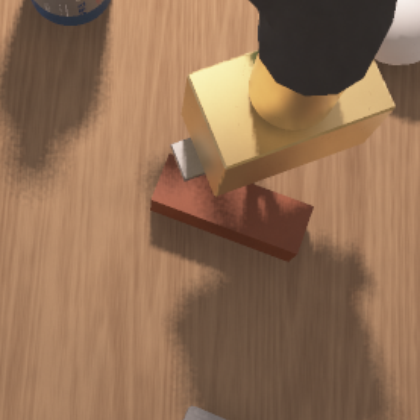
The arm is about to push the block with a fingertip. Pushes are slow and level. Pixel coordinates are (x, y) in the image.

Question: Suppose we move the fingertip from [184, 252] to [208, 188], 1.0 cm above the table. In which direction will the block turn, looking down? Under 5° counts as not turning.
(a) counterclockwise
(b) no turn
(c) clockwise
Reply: c
